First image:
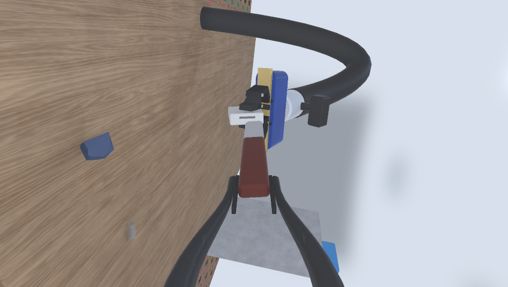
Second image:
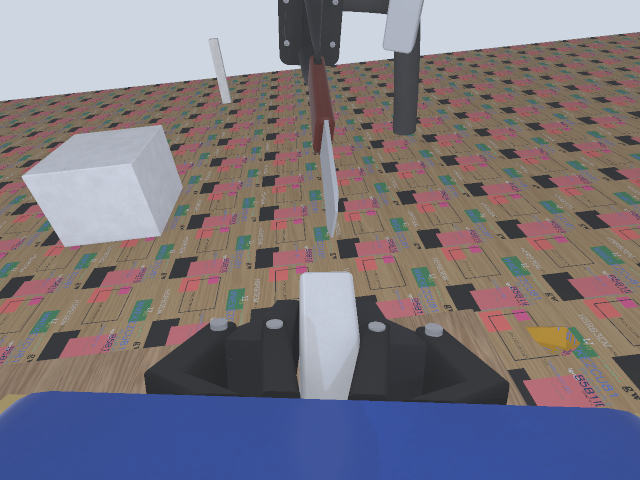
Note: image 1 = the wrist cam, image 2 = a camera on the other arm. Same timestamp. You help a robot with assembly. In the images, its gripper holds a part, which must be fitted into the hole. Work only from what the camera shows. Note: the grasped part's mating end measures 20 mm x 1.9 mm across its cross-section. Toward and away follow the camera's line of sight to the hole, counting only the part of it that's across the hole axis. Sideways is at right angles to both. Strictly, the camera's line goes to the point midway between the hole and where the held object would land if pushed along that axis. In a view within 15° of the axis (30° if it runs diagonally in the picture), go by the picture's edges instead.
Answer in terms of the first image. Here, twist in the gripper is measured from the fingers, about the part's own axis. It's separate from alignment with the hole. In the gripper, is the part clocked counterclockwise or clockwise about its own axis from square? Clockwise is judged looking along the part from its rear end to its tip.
counterclockwise
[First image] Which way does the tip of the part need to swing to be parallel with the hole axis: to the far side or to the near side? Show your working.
Tip at [253, 121]
50 mm back along its center line: [253, 135]
If it were straight, that would be at [261, 135]
The difference has a component of 2.7 px to the near side
At about 0.91 px/mm, that's 2.7 / 0.91 = 3.0 mm
Its rear end leans asin(3.0 / 50) = 3° that way, so its tip points to the far side
Answer: near side
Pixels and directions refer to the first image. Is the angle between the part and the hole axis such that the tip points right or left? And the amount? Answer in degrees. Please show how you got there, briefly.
Tip at [253, 121]
50 mm back along its center line: [253, 135]
If it were straight, that would be at [261, 135]
The difference has a component of 6.6 px left
At about 0.98 px/mm, that's 6.6 / 0.98 = 6.7 mm
Its rear end leans asin(6.7 / 50) = 8° that way, so its tip points right
Answer: right, 8 deg
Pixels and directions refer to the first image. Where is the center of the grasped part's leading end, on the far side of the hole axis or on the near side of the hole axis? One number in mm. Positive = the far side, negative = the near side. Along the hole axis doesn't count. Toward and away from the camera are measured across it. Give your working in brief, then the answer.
The first image: tip at [253, 121], hole at [247, 117]
The second image: tip at [334, 224], hole at [328, 303]
Let g be the gap along the axis, d the offset away from the first image's camera, and s the offset to the right in the first image
s ≈ 5.5 mm
In the first image it looks 7.6 mm out along the axis: 0.3 g + 0.95 d - 0.03 s = 7.6
In the second image it looks 29.4 mm out along the axis: 0.9 g + 0.22 d + 0.38 s = 29.4
Solving: g = 30.7 mm, d = -1.5 mm
Answer: -1.5
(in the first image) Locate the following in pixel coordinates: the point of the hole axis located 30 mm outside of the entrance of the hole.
[250, 124]
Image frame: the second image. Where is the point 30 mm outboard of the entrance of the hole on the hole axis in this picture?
[324, 233]
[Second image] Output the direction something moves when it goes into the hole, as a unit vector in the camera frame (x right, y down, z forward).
[0.04, 0.80, -0.60]
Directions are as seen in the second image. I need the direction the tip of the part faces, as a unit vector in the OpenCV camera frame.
[0.05, 0.71, -0.71]
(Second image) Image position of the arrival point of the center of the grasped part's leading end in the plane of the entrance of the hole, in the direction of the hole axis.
[340, 297]
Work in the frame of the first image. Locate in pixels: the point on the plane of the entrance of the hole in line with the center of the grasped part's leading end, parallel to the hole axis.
[250, 114]
